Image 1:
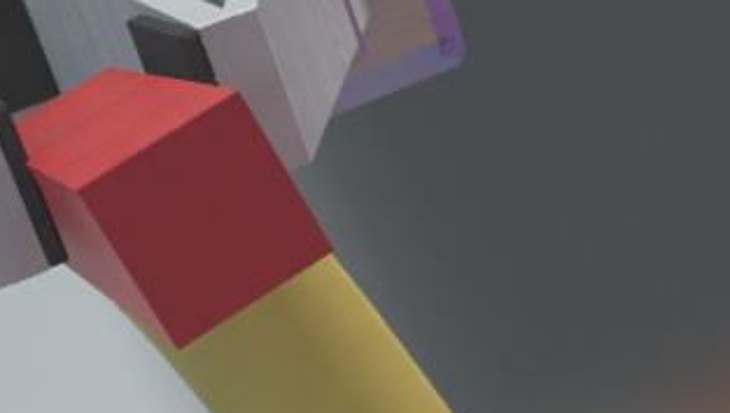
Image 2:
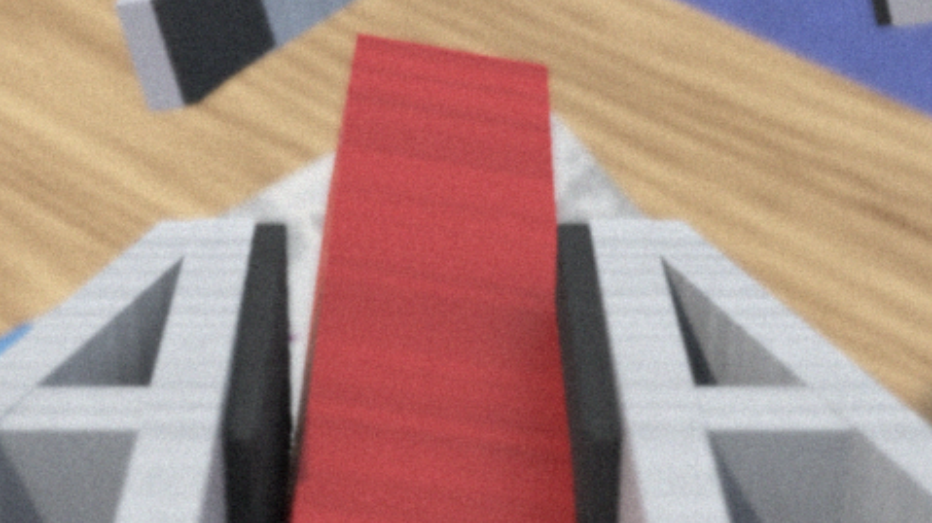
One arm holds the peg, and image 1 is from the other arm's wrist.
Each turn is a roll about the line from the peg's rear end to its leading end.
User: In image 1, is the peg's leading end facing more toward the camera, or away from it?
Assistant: toward
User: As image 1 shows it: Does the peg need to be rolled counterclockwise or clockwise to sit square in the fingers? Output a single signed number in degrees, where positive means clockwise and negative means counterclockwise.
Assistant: 10
